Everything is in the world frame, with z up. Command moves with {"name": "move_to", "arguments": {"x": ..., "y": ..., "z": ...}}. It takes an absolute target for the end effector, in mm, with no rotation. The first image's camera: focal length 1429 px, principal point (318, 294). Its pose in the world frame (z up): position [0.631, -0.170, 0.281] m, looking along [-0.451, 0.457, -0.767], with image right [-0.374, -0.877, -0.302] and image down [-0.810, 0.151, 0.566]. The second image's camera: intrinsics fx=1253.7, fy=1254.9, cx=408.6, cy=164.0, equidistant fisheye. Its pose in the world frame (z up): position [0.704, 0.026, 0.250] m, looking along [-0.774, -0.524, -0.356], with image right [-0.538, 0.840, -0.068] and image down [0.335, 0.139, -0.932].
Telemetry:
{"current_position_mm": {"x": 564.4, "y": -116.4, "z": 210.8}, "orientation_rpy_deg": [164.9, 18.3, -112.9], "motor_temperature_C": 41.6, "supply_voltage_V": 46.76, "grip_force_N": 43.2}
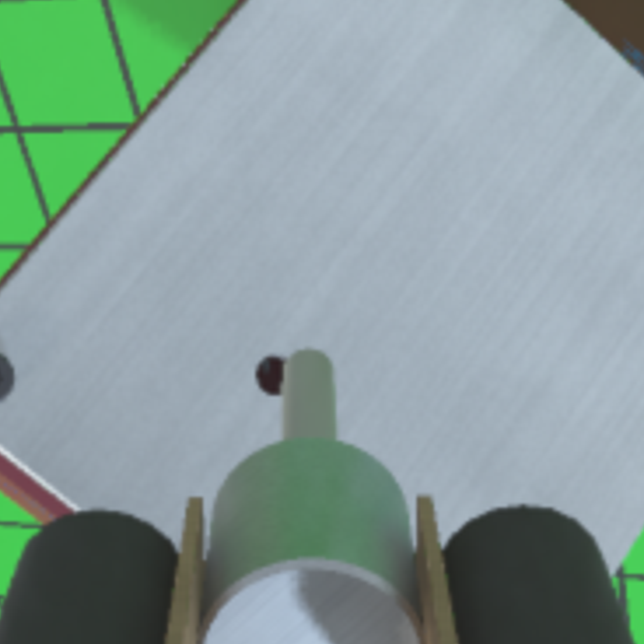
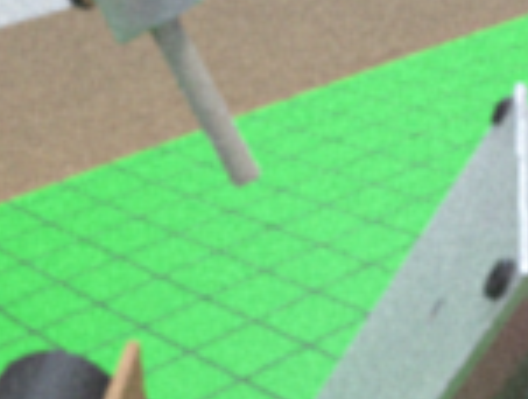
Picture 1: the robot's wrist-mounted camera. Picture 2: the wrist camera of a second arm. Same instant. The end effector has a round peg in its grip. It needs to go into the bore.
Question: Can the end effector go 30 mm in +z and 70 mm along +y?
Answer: {"name": "move_to", "arguments": {"x": 564.4, "y": -46.4, "z": 240.8}}
